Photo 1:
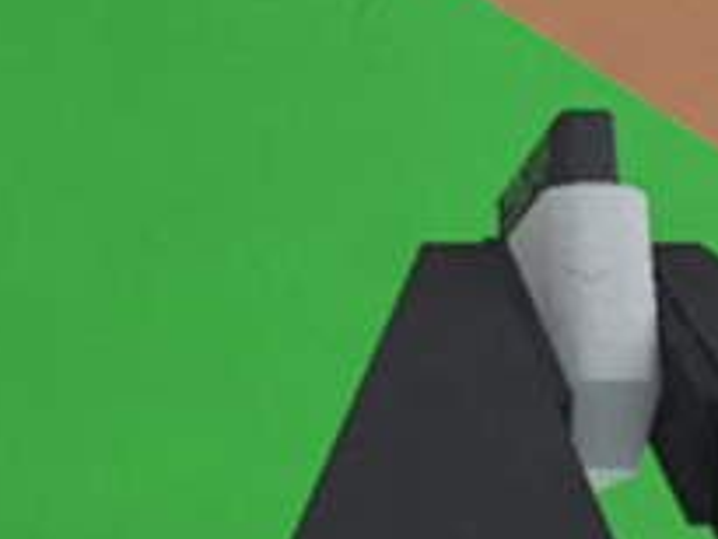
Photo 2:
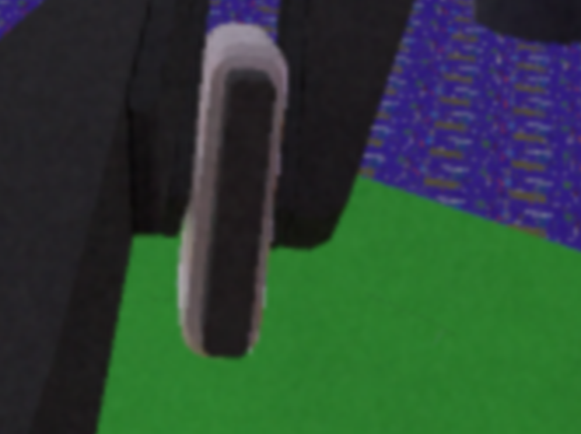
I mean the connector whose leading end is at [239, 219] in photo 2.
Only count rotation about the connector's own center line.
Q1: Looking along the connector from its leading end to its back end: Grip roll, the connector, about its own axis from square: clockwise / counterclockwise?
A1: counterclockwise
